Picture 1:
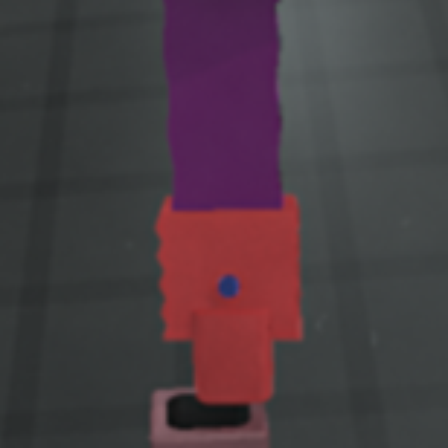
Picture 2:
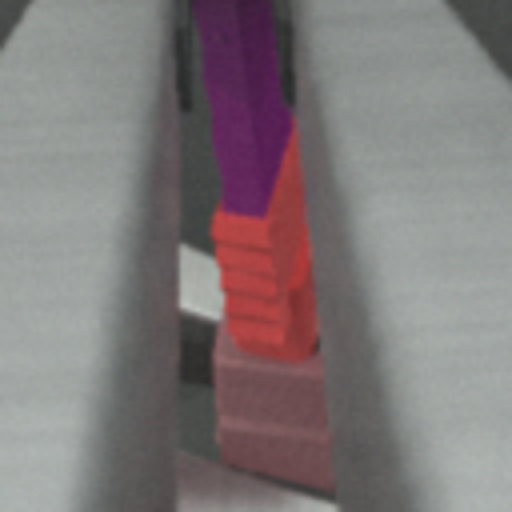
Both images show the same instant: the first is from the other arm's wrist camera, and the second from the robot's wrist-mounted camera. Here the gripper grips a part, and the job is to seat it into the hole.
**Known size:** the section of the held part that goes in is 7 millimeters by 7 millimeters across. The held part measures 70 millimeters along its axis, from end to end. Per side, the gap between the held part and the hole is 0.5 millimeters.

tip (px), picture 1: (235, 385)
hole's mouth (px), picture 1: (208, 409)
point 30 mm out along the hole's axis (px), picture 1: (191, 95)
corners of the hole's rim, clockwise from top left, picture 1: (166, 394), (247, 390), (253, 426), (165, 431)
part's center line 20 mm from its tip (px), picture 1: (227, 184)
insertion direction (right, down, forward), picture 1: [0.05, 0.95, 0.31]
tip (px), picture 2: (280, 323)
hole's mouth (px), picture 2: (281, 313)
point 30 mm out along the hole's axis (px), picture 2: (272, 54)
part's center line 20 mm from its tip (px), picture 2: (257, 151)
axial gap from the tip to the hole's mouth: 2.2 mm
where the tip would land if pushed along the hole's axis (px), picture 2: (281, 340)
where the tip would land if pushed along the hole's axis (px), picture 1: (236, 407)
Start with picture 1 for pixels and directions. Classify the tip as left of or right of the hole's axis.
right
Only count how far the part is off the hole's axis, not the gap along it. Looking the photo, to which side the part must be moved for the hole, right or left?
Left
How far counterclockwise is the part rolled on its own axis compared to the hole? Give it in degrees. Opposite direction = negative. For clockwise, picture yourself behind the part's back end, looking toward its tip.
-7
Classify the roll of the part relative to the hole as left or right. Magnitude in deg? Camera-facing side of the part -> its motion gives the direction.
7° left
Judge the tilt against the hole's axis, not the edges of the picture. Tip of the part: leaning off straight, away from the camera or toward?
Away
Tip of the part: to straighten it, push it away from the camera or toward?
Toward
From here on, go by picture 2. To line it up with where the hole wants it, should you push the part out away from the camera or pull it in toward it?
Push out
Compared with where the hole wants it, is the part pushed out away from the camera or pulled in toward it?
Pulled in
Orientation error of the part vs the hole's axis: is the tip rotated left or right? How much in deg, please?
4° right
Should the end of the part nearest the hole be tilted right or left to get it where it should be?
left
